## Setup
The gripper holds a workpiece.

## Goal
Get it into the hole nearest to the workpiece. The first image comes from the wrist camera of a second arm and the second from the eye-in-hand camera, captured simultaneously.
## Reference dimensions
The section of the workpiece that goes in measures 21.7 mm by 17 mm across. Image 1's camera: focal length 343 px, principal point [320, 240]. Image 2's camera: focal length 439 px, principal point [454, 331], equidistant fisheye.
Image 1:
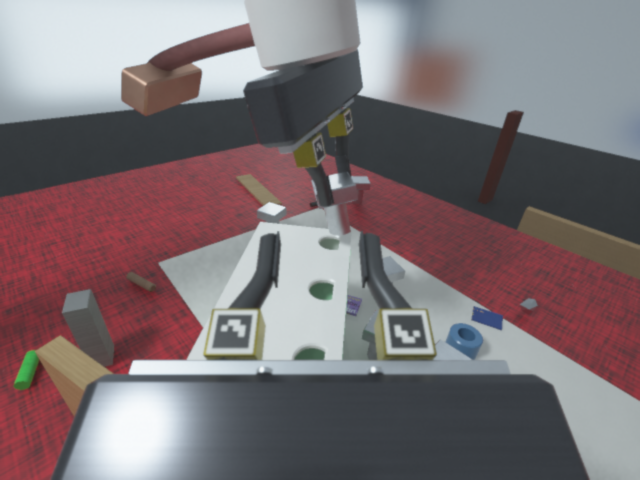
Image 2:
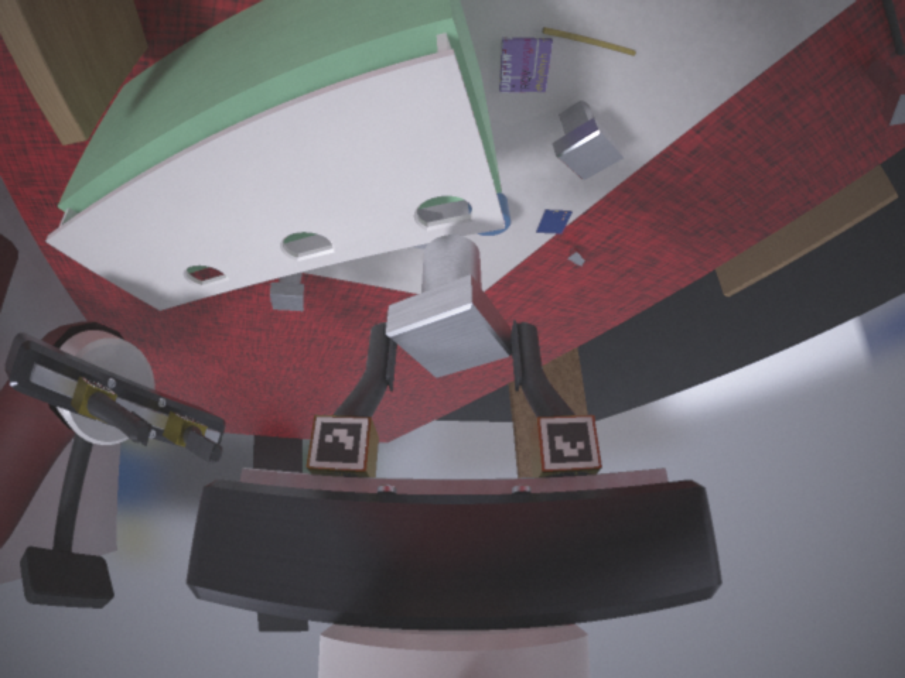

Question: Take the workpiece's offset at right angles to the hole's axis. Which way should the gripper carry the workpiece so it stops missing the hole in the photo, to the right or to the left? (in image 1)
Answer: It should carry it to the left.
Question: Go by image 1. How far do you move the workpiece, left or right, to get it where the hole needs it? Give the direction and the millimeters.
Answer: 7 mm left
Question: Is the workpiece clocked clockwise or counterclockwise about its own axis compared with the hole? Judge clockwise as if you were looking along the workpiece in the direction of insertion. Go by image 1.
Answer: counterclockwise
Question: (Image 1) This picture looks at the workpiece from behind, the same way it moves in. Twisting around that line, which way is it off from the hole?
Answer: Counterclockwise.
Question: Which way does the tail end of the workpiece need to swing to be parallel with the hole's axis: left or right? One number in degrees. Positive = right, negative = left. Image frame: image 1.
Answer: 14.7
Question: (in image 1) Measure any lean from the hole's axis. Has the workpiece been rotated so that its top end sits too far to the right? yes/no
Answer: no
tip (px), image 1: [341, 228]
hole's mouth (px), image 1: [331, 242]
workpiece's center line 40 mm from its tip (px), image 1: [332, 184]
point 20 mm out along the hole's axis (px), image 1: [333, 222]
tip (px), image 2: [451, 256]
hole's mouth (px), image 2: [444, 215]
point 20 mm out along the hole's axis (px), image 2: [447, 258]
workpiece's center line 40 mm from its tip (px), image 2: [451, 340]
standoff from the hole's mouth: 14 mm
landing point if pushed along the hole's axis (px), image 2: [449, 225]
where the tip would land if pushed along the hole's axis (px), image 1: [340, 243]
